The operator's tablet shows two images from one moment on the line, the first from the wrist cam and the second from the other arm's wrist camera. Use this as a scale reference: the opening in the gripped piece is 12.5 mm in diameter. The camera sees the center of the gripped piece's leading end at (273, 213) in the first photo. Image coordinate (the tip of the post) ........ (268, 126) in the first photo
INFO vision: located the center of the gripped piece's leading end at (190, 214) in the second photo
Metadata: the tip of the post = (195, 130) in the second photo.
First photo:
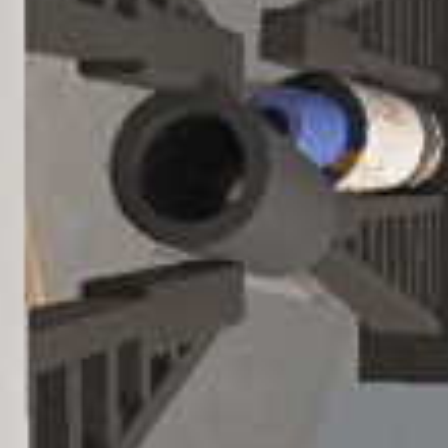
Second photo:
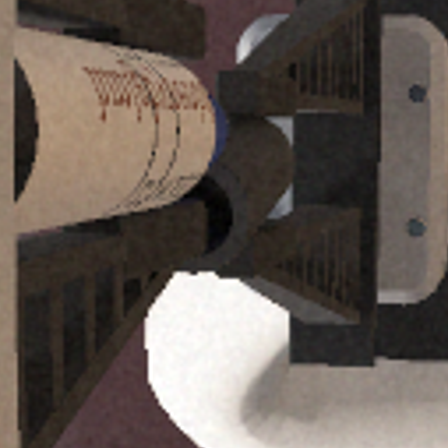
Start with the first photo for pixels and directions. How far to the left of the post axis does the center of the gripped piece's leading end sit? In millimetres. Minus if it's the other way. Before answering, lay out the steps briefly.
Leading end at (273, 213), post at (268, 126)
Gap along the axis ≈ 5.0 mm
Pushed straight on, it lands at (282, 212)
Its miss has a component of 13.3 px to the right
Scale that way ≈ 6.88 px/mm
Offset = 13.3 / 6.88 = 1.9 mm
So: -1.9
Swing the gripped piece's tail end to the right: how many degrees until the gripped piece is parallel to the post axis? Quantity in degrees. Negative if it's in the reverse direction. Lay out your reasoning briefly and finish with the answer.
Leading end at (273, 213)
50 mm back along its center line: (190, 166)
If it were straight, that would be at (165, 223)
The difference has a component of 23.7 px to the right
At about 8.87 px/mm, that's 23.7 / 8.87 = 2.7 mm
Its tail end leans asin(2.7 / 50) = 3° that way, so its leading end points to the left
So: -3
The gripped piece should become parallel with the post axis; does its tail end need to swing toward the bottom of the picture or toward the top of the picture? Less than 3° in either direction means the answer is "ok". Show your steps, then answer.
Leading end at (273, 213)
50 mm back along its center line: (190, 166)
If it were straight, that would be at (165, 223)
The difference has a component of 57.3 px toward the top of the picture
At about 9.28 px/mm, that's 57.3 / 9.28 = 6.2 mm
Its tail end leans asin(6.2 / 50) = 7° that way, so its leading end points toward the bottom of the picture
So: Down
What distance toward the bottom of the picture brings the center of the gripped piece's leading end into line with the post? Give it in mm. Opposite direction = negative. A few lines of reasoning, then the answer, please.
Leading end at (273, 213), post at (268, 126)
Gap along the axis ≈ 5.0 mm
Pushed straight on, it lands at (282, 212)
Its miss has a component of 86.3 px toward the bottom of the picture
Scale that way ≈ 7.08 px/mm
Offset = 86.3 / 7.08 = 12.2 mm
So: -12.2
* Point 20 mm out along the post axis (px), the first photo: (232, 121)
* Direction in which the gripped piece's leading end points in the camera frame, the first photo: [0.17, 0.13, 0.98]
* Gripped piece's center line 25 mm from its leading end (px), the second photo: (220, 186)
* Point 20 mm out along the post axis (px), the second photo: (227, 130)
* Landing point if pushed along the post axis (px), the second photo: (181, 216)
